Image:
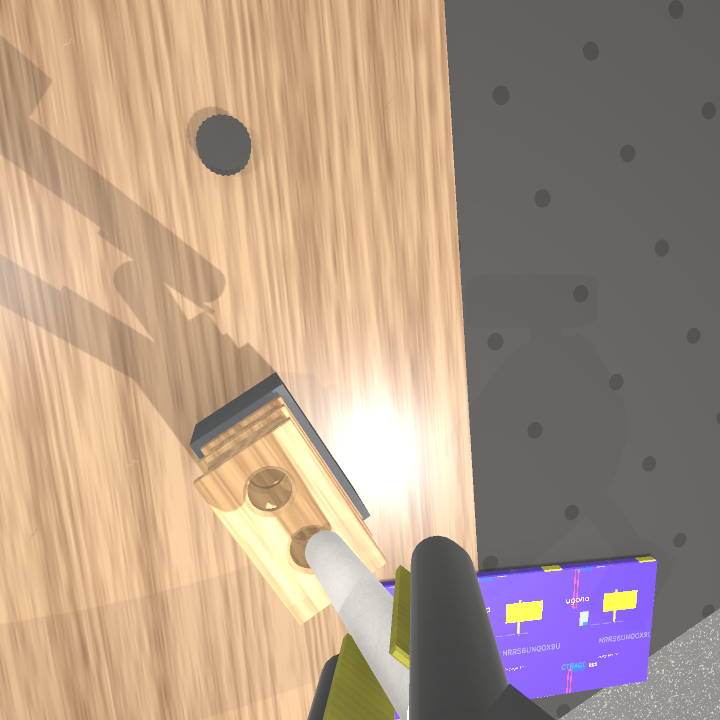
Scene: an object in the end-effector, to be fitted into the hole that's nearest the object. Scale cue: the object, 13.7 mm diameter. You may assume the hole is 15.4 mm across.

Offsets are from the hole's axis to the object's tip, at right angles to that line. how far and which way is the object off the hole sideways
4 mm right
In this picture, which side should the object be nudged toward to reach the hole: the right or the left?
It should be nudged toward the left.
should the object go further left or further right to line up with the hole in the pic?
further left
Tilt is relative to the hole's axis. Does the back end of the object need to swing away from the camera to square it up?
Yes
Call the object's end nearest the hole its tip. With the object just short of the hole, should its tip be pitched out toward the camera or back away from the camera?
Out toward the camera
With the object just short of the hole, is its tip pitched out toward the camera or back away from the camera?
Back away from the camera
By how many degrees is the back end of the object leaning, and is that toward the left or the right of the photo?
6°, toward the right.
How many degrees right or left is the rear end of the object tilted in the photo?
6° right.
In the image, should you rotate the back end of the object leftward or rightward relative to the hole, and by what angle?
Leftward, 6°
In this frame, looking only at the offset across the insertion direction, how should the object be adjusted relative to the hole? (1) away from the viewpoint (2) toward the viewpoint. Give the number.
1
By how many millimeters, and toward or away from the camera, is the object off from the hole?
2 mm toward the camera.
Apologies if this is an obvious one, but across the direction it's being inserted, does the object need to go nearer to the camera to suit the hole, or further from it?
further
